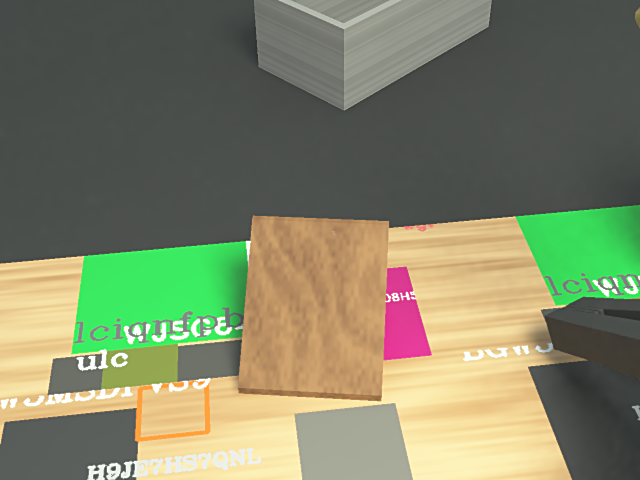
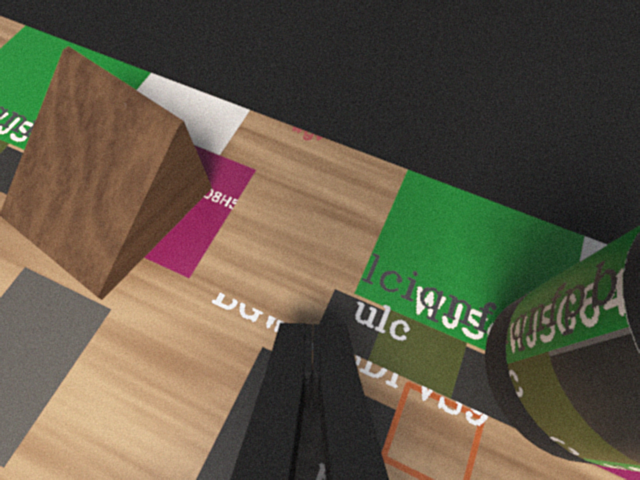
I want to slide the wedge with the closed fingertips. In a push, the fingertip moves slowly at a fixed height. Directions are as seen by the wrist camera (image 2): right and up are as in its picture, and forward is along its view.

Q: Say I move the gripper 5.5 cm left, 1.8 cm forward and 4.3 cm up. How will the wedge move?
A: It slides along with almost no turn.

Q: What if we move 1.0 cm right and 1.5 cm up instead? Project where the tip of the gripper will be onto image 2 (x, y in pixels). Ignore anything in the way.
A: (348, 285)

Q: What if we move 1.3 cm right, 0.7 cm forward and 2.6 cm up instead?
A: (356, 246)

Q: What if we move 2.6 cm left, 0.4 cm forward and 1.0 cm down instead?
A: (221, 370)
